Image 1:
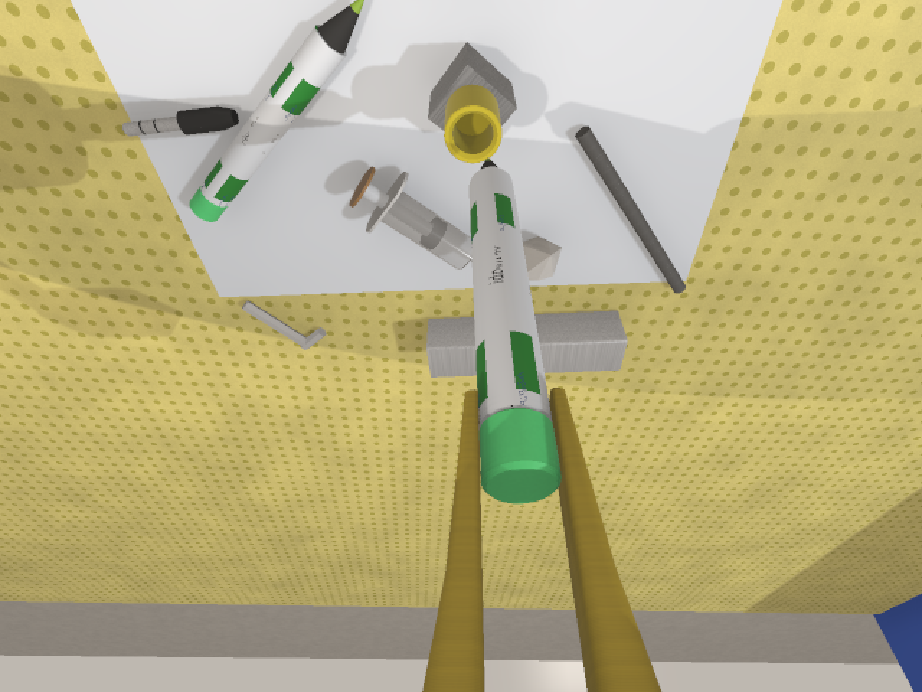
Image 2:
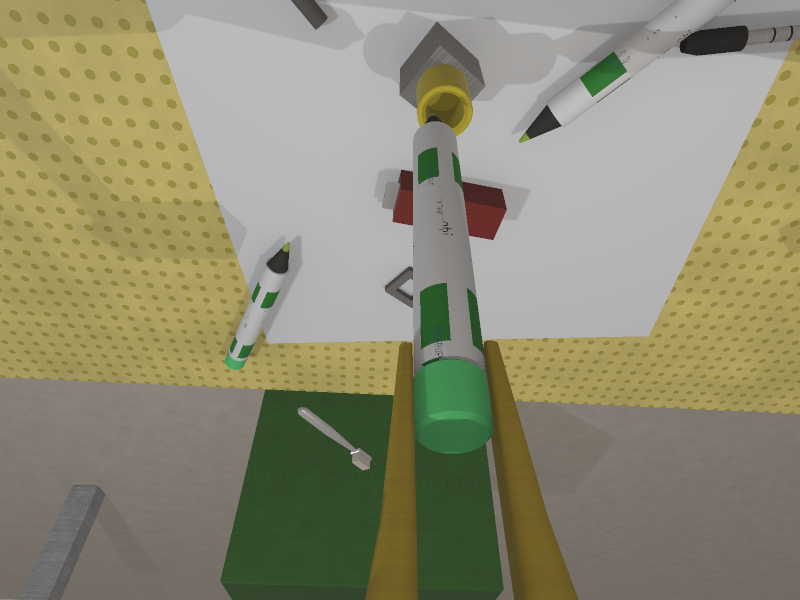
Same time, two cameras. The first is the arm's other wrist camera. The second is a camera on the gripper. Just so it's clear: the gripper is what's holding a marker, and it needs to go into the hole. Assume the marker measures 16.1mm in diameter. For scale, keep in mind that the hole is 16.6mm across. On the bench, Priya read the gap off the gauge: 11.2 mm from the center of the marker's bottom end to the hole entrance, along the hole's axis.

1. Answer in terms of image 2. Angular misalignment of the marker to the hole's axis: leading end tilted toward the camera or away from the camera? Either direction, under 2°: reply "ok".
ok

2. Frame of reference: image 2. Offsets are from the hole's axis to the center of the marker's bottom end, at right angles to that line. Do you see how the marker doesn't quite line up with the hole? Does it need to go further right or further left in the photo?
It needs to go further right.

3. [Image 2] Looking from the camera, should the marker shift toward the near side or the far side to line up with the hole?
Far side

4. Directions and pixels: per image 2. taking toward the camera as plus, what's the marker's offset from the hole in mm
+5.6 mm

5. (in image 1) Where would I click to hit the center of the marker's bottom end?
(488, 159)

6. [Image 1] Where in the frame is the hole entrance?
(473, 135)

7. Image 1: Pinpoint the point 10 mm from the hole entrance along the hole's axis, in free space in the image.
(473, 146)

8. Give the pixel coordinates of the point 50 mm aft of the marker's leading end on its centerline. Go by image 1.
(495, 229)

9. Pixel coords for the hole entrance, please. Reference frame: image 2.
(445, 113)

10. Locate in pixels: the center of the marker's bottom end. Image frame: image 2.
(432, 114)

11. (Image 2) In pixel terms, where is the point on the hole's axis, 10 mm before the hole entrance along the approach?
(446, 124)

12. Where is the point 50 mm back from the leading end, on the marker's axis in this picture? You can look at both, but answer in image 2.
(437, 183)

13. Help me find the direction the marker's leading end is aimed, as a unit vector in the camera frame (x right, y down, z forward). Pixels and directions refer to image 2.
[0.02, -0.71, 0.70]

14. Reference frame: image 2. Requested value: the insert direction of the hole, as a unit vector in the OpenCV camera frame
[0.01, -0.71, 0.70]

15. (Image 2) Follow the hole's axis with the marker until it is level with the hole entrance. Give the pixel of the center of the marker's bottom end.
(431, 102)

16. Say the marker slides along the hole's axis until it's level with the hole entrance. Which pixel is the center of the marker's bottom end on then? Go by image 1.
(487, 147)

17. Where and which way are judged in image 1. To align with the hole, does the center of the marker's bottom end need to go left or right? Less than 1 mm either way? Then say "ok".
left

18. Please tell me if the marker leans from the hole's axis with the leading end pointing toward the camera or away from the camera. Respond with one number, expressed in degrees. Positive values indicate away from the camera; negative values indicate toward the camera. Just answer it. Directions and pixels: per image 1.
0

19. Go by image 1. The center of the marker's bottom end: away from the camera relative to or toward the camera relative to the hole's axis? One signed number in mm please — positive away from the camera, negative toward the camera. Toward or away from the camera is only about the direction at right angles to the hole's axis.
5.2

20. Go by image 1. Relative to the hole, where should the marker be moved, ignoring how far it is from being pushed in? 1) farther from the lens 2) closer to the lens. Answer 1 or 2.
2
